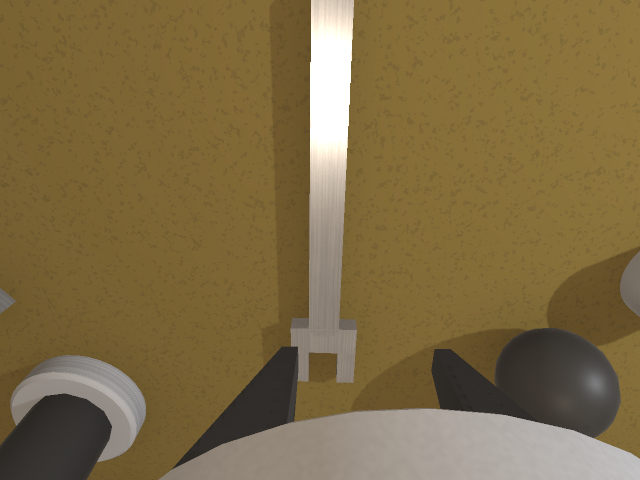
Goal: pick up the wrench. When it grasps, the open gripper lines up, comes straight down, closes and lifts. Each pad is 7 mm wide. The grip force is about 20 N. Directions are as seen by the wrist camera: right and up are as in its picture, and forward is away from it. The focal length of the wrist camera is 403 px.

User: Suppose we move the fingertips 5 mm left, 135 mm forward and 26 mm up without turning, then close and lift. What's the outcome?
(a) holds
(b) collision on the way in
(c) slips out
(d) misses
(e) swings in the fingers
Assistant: a

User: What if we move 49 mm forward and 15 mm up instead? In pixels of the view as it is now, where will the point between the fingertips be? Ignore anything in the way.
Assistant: [350, 281]

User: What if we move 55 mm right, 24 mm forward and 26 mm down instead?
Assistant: [529, 417]
